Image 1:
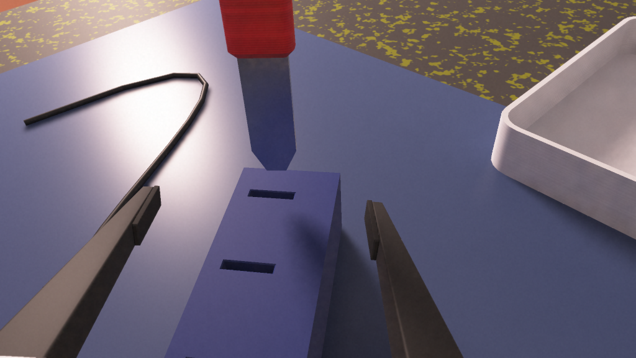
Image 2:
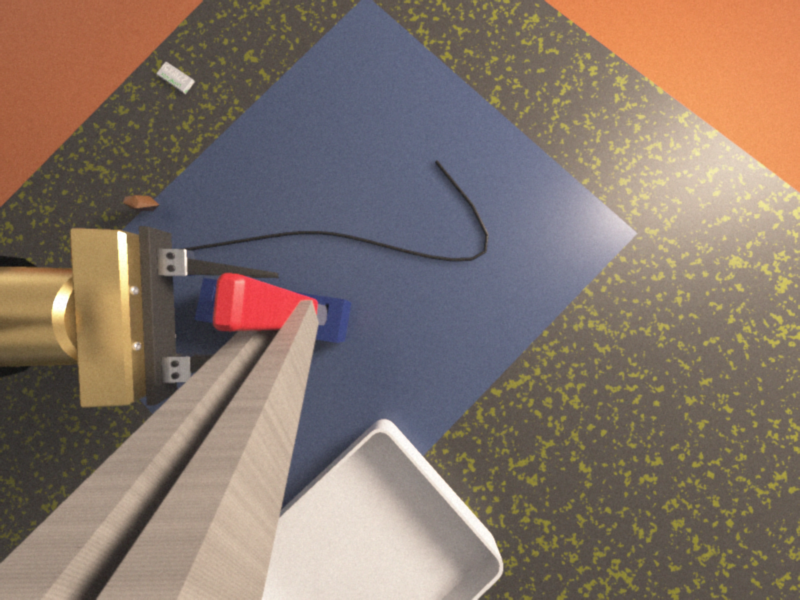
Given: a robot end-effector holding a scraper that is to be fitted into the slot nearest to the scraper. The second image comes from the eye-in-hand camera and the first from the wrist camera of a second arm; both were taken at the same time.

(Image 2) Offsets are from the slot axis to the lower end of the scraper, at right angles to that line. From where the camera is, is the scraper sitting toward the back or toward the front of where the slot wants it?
front

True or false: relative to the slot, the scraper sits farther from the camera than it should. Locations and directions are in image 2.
False

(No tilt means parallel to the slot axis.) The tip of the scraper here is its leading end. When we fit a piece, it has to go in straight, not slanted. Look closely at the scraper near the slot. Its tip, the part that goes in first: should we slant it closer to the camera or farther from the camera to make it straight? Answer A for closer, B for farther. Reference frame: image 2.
A

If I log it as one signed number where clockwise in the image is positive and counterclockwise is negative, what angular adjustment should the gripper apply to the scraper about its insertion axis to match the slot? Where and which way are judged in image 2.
5°

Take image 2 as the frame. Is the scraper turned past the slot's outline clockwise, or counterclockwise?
counterclockwise

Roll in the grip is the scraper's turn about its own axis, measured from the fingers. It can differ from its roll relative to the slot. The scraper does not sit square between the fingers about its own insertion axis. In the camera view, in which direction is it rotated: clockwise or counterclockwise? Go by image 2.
Clockwise

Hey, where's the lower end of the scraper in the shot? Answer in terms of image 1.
(276, 169)

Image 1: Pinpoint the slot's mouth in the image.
(271, 194)

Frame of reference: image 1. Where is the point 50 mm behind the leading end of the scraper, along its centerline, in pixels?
(257, 16)

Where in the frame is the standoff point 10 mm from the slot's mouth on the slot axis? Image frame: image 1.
(268, 171)

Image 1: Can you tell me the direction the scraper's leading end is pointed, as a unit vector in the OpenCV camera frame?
[0.05, 0.79, 0.61]

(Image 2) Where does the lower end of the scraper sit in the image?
(326, 315)

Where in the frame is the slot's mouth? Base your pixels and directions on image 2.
(325, 313)

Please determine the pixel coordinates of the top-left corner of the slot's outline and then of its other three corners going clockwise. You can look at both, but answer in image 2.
(325, 303), (328, 304), (325, 323), (322, 322)

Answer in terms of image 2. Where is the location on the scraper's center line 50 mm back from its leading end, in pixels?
(305, 312)

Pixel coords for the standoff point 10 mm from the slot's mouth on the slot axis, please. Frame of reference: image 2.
(321, 312)

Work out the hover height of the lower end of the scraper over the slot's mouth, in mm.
8.1 mm

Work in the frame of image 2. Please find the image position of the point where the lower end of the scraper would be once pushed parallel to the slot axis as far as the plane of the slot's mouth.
(329, 316)

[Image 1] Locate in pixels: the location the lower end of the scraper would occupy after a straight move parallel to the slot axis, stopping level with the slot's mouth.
(279, 188)

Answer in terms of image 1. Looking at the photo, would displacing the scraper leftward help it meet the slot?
Yes

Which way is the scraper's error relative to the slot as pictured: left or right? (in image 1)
Right
